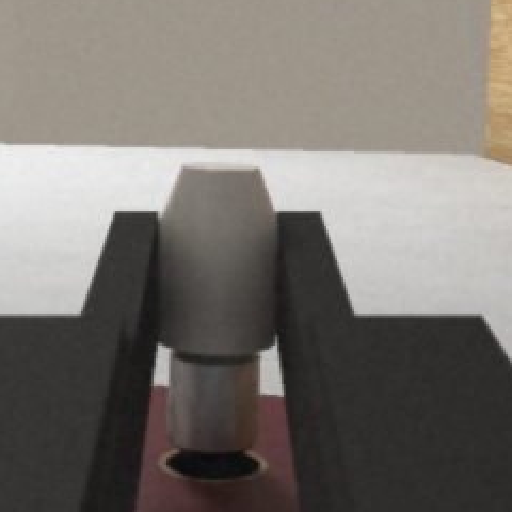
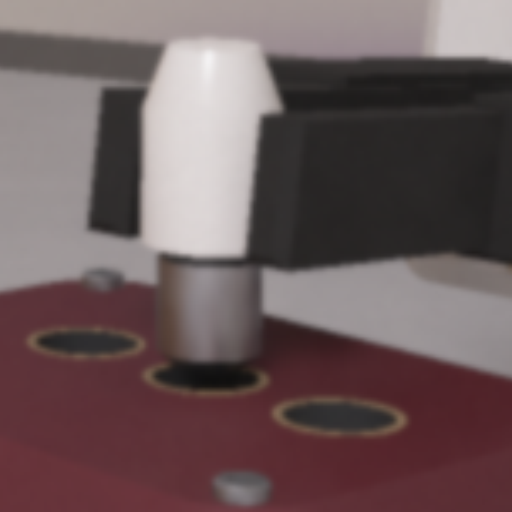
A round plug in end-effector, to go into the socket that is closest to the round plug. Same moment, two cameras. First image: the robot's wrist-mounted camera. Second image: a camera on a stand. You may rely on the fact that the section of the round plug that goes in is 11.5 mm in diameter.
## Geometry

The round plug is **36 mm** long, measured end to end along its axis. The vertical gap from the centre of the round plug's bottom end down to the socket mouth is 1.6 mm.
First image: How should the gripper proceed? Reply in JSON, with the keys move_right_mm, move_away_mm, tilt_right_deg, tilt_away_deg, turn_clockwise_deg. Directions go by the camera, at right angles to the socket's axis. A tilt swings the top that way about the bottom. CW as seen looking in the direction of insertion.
{"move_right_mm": 0.2, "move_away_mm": 0.1, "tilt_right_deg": 0, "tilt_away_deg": 0, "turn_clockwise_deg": 0}
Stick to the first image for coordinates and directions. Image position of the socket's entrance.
x=213, y=463
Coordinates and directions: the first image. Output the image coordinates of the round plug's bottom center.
x=212, y=450
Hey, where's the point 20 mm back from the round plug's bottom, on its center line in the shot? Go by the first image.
x=216, y=292
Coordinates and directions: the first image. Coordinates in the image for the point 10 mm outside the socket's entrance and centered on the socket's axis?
x=215, y=384
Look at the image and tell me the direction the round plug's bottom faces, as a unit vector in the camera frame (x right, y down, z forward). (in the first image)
[-0.03, 1.00, 0.02]
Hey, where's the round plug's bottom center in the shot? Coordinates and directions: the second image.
x=208, y=363
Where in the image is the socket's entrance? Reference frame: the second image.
x=206, y=377
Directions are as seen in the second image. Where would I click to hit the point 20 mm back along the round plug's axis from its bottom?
x=211, y=188
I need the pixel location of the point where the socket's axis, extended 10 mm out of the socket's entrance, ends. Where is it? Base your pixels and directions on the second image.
x=207, y=290
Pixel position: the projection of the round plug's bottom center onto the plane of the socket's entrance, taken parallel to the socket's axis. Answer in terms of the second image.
x=207, y=378
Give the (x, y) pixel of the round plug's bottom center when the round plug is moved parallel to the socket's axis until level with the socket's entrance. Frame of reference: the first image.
x=211, y=463
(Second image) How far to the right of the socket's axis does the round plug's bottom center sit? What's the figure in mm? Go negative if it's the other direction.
0.2
